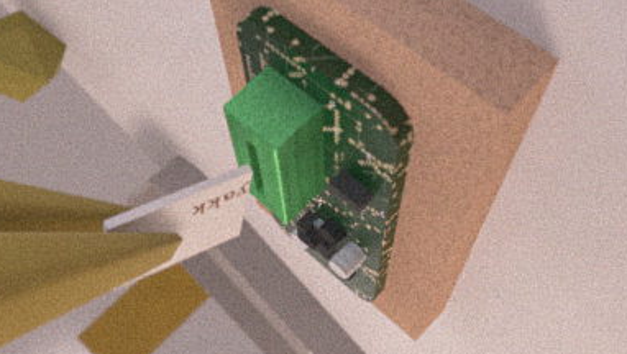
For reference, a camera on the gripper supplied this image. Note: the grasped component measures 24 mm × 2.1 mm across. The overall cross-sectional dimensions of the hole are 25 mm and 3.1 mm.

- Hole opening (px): (256, 171)
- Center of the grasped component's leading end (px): (243, 201)
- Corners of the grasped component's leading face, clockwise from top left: (247, 163), (253, 170), (240, 234), (235, 227)
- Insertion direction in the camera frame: [0.71, -0.66, 0.24]
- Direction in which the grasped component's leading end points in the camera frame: [0.85, -0.36, 0.39]
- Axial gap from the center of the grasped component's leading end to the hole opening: 7.9 mm
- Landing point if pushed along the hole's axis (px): (269, 177)
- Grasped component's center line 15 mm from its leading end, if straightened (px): (193, 248)
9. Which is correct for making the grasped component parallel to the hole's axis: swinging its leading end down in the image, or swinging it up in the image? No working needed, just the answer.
Up
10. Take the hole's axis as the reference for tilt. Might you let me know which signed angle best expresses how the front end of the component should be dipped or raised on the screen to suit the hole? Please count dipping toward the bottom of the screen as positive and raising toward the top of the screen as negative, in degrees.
-19°
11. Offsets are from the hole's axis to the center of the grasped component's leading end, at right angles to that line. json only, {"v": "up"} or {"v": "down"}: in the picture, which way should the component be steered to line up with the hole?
{"v": "up"}
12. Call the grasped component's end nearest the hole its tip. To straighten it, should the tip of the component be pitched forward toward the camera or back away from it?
The tip should be pitched forward toward the camera.
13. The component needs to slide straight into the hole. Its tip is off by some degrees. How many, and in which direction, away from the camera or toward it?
10 degrees, away from the camera.
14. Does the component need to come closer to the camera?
No.
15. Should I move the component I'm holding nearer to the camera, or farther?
I should move it farther.
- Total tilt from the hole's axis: 21 deg
